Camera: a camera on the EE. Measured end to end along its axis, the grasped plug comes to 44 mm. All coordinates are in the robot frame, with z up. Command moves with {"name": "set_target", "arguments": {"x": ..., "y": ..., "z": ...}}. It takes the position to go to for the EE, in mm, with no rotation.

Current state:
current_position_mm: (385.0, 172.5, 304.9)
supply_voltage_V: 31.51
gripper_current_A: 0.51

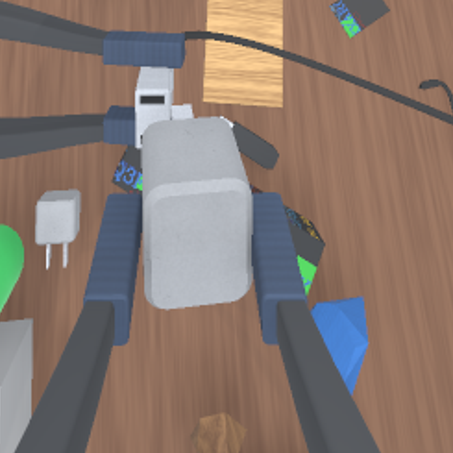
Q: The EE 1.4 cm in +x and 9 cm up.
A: {"name": "set_target", "arguments": {"x": 399.0, "y": 172.5, "z": 394.9}}
